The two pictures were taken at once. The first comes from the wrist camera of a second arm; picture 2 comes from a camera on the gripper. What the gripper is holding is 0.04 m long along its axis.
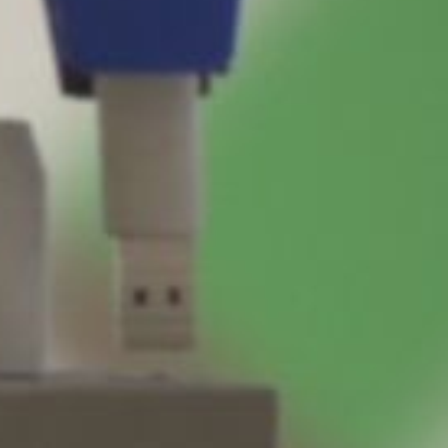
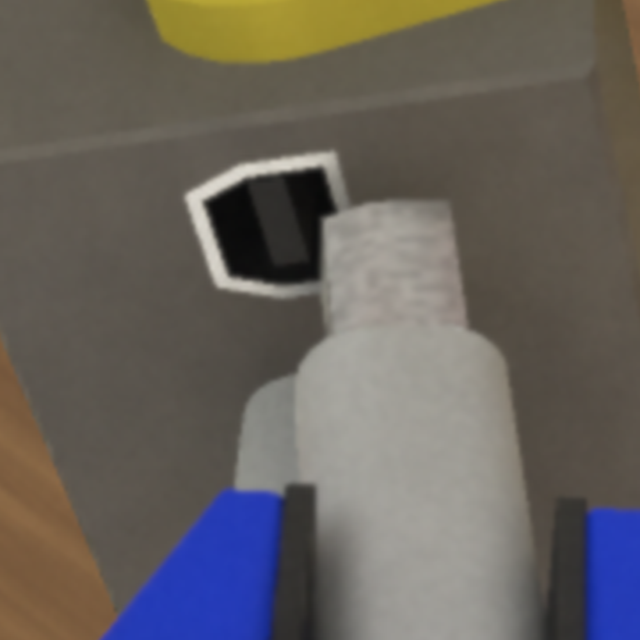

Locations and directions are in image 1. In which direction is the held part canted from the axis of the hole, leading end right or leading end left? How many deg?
1° right
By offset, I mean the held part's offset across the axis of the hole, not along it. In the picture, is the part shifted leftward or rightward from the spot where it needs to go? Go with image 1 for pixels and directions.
It's shifted rightward.
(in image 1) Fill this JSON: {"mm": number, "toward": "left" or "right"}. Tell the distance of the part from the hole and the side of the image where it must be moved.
{"mm": 2.3, "toward": "left"}
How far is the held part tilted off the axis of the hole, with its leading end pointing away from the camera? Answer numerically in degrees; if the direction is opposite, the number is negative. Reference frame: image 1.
7
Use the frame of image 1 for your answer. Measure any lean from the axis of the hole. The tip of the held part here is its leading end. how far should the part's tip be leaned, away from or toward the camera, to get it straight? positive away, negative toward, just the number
-7°
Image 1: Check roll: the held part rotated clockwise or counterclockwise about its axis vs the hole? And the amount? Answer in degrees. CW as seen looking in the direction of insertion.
14° clockwise
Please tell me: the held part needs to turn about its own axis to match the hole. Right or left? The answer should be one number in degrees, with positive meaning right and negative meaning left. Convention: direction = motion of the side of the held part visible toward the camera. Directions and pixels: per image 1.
14
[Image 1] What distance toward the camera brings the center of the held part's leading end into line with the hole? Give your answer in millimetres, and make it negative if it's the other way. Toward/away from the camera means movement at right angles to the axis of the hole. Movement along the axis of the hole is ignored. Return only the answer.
-6.3
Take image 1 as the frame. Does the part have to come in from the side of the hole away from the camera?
No
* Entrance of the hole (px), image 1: (133, 376)
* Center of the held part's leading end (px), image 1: (154, 345)
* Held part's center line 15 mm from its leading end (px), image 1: (151, 206)
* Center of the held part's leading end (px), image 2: (384, 252)
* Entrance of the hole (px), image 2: (277, 230)
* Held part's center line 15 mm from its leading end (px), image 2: (404, 428)
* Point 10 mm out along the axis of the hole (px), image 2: (264, 337)
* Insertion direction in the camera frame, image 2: [-0.03, -0.69, 0.72]
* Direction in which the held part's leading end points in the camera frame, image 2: [-0.15, -0.72, 0.68]
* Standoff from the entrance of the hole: 3.6 mm
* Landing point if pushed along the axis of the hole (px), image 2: (387, 214)
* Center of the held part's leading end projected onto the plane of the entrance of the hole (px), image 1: (154, 379)
